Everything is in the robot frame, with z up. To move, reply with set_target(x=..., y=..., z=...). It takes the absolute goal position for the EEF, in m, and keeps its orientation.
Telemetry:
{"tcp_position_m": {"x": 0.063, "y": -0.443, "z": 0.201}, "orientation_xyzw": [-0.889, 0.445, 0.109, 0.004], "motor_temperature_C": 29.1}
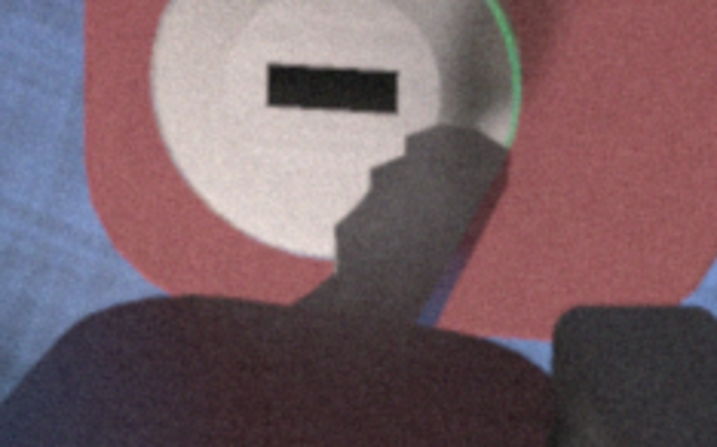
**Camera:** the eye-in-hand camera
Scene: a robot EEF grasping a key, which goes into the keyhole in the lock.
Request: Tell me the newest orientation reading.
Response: [-0.889, 0.445, 0.109, 0.004]
